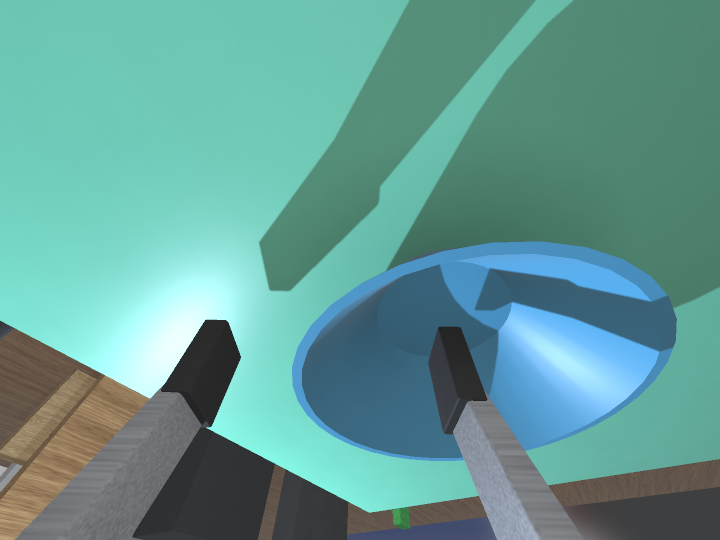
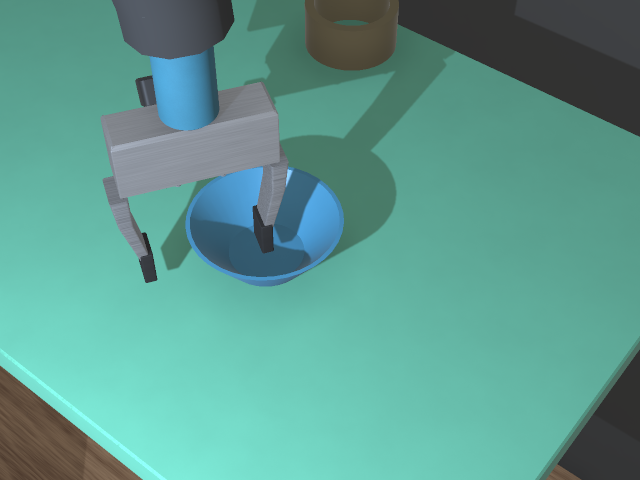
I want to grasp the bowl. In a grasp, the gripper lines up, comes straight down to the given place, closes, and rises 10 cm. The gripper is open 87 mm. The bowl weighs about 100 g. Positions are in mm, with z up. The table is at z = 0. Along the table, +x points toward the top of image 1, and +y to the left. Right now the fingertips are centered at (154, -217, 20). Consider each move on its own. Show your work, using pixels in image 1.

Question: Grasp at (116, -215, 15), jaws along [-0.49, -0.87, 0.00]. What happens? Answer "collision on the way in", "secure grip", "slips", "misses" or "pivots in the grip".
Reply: Open fingertips: (254, 356) and (401, 403)
Their height above the table: 15 mm
Way in: a finger hits the bowl at (407, 457).
Answer: collision on the way in

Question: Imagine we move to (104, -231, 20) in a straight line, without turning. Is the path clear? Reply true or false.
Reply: Path of the gripper's tip: (334, 342) to (364, 402)
Height above the table: 20 mm to 20 mm
After 28 mm, a finger hits the bowl at (450, 396).
Answer: false
